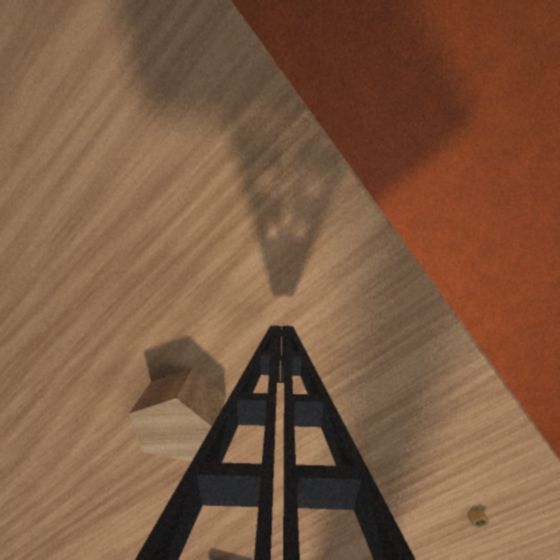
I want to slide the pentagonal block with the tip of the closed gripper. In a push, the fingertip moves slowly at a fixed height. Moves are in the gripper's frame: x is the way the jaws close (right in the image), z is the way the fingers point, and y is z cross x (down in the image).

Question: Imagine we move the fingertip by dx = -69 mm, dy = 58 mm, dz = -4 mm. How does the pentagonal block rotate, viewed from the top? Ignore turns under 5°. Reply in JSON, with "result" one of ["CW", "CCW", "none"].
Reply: {"result": "CCW"}

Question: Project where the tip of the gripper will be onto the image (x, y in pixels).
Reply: (173, 409)

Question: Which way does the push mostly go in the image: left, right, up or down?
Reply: left

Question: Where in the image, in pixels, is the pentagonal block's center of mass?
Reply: (180, 414)

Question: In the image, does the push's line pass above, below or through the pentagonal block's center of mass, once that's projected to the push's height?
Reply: Above it

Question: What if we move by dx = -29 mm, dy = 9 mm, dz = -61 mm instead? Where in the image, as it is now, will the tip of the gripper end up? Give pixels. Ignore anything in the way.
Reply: (197, 455)

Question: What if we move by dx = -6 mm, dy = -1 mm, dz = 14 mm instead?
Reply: (272, 318)
